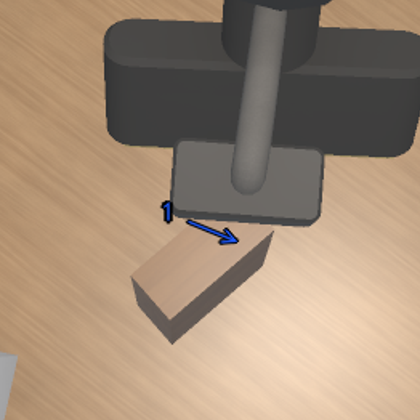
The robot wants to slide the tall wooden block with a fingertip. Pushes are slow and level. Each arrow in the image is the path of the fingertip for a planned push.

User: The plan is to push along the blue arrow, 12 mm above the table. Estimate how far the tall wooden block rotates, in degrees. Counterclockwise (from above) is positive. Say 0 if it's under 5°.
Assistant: -24
